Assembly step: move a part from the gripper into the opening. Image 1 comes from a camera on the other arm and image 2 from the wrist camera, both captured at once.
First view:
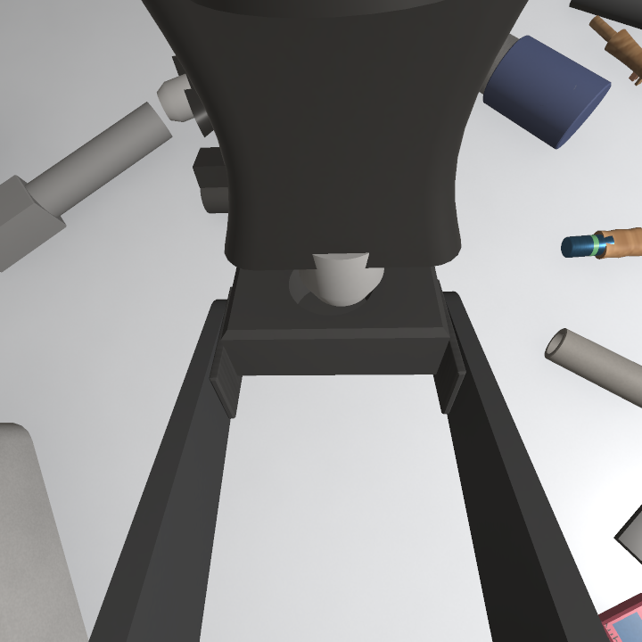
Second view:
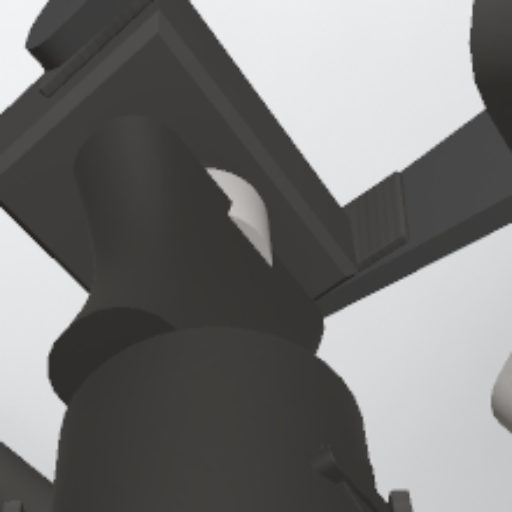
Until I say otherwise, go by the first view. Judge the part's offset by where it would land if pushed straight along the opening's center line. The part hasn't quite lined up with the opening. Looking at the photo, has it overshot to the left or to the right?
It has overshot to the right.

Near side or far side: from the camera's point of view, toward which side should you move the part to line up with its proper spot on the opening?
Far side

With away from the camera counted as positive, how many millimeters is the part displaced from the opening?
-5 mm

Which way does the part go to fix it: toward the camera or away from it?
Away from the camera, 5 mm.
